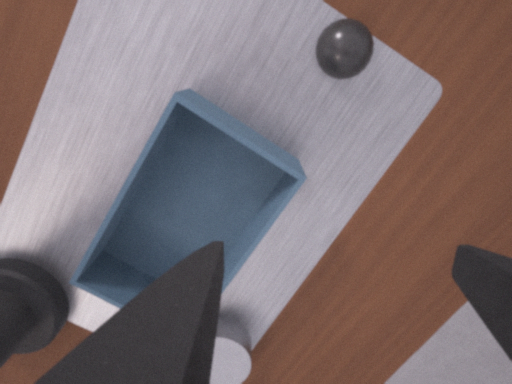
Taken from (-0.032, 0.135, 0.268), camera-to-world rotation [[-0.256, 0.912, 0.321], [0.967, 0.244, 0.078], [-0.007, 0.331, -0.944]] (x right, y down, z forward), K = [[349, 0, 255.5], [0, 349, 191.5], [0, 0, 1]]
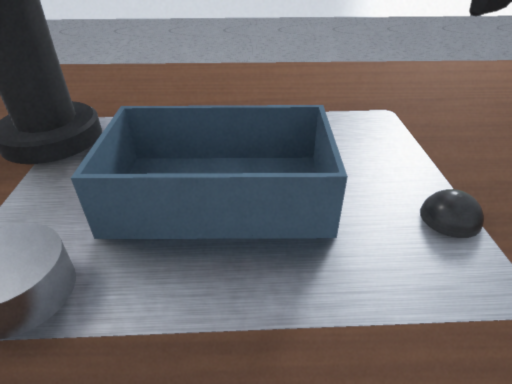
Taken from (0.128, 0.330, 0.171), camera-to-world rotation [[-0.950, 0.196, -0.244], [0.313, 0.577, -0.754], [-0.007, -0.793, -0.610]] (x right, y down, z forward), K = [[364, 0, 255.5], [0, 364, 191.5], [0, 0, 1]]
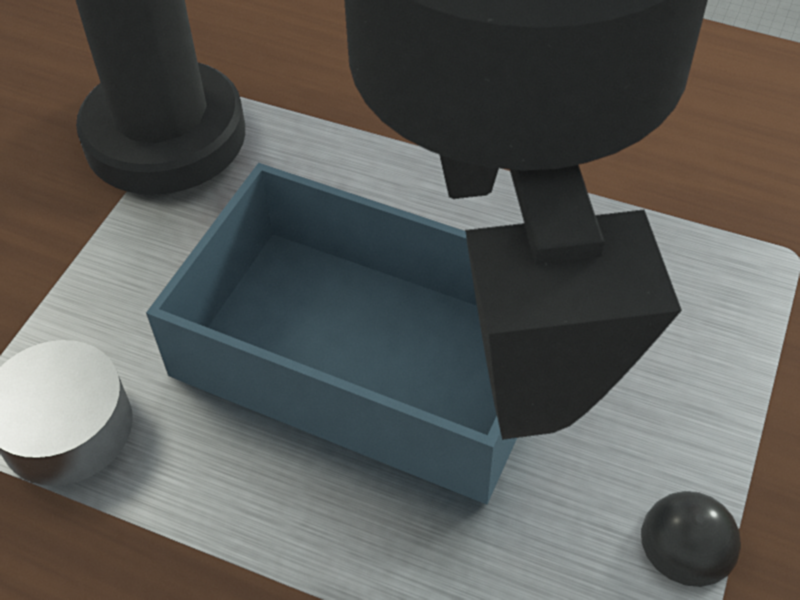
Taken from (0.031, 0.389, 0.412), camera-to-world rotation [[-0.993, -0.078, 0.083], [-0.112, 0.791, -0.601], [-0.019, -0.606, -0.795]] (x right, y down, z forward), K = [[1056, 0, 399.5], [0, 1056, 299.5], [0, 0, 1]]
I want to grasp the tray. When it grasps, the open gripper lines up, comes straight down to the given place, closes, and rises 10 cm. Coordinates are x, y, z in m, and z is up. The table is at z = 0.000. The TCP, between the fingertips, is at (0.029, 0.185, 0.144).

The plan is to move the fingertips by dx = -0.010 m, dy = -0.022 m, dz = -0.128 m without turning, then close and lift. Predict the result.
It's held firmly, and lifts cleanly.

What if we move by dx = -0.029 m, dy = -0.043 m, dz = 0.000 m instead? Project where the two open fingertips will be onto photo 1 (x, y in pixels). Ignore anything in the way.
(127, 160) and (380, 163)
